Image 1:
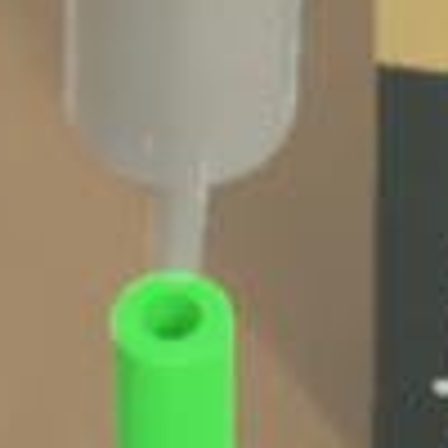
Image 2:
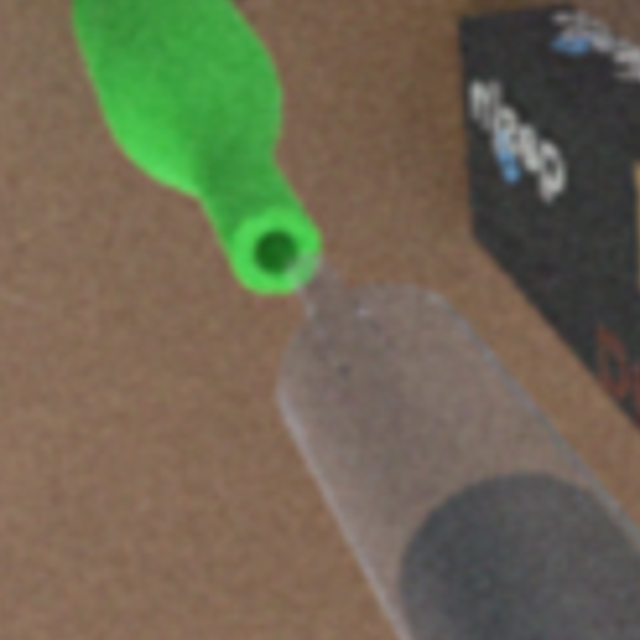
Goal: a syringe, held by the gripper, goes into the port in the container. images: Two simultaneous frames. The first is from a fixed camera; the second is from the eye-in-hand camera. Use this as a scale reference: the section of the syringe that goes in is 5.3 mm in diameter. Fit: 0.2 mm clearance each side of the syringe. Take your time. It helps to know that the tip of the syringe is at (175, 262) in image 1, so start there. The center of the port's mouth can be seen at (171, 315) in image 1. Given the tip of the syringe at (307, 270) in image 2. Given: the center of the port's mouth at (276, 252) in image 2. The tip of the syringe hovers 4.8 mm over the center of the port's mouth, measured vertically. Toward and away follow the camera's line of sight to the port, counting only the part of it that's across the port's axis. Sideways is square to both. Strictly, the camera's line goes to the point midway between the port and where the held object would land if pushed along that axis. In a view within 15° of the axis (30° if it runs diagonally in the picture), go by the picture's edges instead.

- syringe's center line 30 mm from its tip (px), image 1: (182, 24)
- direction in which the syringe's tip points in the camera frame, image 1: [-0.07, 0.71, 0.70]
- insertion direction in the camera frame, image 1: [-0.04, 0.68, 0.73]
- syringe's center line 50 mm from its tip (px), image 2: (529, 603)
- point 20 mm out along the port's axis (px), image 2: (328, 347)
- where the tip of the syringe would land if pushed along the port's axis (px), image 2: (295, 250)
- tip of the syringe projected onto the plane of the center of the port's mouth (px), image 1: (176, 296)
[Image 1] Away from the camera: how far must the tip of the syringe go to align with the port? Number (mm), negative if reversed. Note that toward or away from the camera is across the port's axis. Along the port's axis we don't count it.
-2.1
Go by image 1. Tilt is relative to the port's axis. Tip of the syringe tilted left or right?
Left
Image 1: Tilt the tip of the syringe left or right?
Right
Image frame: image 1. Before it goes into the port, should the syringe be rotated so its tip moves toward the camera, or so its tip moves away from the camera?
It should be rotated so its tip moves away from the camera.
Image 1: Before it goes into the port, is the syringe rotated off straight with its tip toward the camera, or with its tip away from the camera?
It's rotated with its tip toward the camera.
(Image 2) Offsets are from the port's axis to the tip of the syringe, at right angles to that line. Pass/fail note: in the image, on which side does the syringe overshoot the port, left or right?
Right
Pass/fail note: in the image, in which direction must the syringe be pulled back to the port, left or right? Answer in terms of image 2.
Left
